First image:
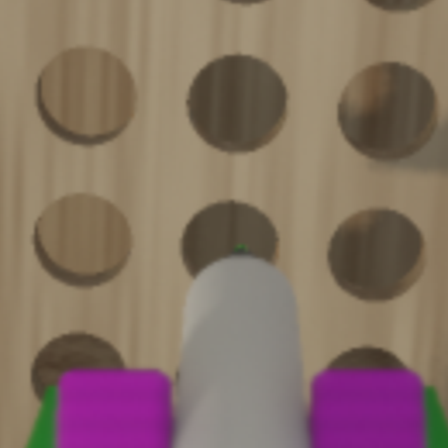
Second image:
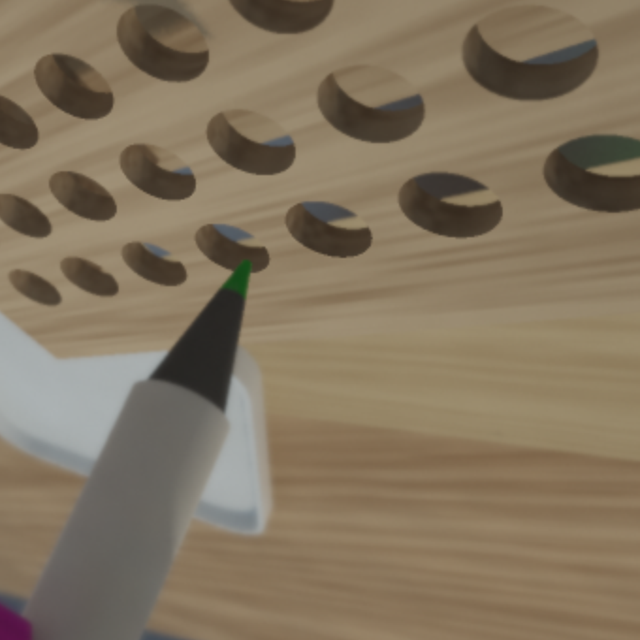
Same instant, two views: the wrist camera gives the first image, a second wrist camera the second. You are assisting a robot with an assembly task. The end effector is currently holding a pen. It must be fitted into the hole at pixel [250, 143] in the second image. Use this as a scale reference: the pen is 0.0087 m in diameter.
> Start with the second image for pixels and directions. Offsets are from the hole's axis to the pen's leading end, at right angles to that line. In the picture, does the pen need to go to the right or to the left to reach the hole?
It needs to go to the left.

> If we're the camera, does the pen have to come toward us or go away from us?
away from us

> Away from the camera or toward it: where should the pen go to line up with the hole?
Away from it
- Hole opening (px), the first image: (237, 104)
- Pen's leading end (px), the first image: (241, 249)
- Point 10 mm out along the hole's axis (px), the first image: (237, 129)
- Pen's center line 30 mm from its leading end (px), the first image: (241, 382)
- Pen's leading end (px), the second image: (247, 262)
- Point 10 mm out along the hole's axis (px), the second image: (214, 218)
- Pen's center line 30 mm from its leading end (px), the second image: (104, 573)
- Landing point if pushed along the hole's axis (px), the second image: (314, 115)
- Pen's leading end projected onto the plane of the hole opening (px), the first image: (241, 193)
